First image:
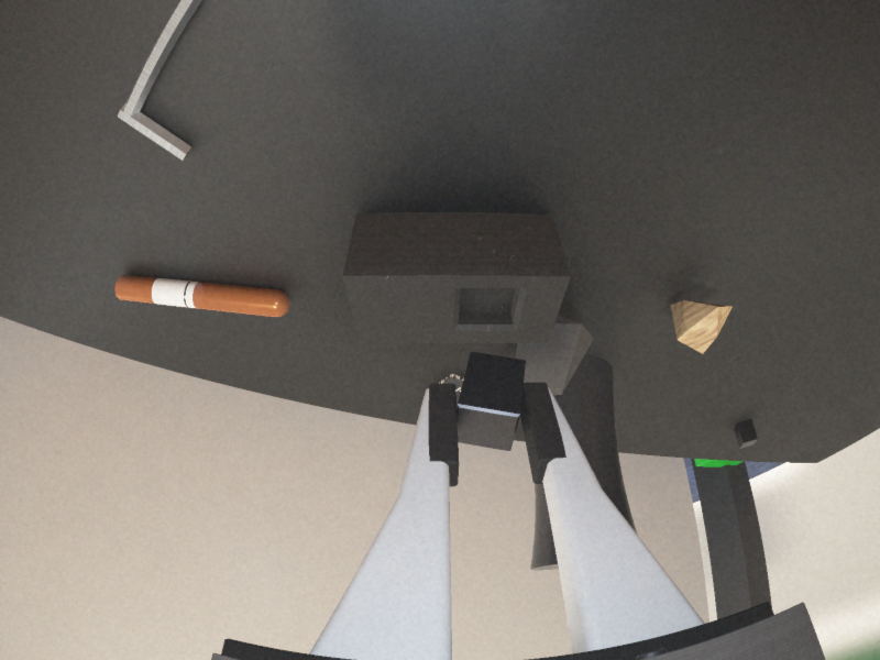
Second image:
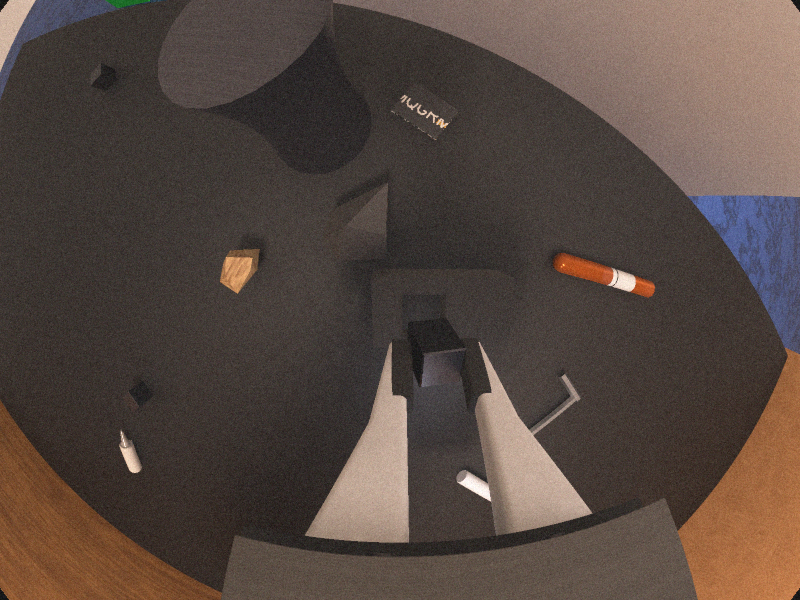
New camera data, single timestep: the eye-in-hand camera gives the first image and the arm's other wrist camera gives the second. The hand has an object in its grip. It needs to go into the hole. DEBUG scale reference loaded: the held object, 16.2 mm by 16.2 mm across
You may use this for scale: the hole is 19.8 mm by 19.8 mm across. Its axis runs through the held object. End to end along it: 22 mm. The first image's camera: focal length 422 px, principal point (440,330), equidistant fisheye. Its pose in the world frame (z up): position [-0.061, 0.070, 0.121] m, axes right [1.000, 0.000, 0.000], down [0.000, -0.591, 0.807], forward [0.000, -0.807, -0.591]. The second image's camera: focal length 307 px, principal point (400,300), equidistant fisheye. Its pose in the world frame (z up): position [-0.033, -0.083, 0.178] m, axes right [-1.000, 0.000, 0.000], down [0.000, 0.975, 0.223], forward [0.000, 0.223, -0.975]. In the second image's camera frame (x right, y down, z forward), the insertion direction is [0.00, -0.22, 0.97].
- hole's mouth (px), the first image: (488,311)
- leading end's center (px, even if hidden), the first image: (495,374)
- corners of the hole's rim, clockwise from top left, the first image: (460,291), (521,292), (512,328), (458,328)
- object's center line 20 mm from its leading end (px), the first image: (486,424)
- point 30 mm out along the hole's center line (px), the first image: (494,389)
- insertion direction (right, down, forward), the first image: [0.00, -0.81, 0.59]
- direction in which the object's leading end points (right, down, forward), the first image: [0.21, -0.61, 0.77]
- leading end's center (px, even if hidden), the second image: (425,335)
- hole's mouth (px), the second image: (422,315)
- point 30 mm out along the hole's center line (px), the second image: (427,335)
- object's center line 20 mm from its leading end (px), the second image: (441,365)
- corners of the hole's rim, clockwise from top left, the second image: (402,295), (442,295), (441,333), (402,334)
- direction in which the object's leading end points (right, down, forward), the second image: [-0.21, -0.46, 0.86]
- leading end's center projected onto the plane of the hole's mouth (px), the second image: (421,318)
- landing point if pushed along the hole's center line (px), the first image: (489,307)
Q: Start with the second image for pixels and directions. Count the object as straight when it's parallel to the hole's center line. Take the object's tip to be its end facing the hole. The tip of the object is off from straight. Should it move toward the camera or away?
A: away
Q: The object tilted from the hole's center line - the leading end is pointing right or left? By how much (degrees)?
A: left, 8 deg
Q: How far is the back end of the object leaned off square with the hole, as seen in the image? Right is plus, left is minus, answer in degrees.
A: 8°
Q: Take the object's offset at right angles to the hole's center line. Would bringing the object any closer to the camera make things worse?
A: No
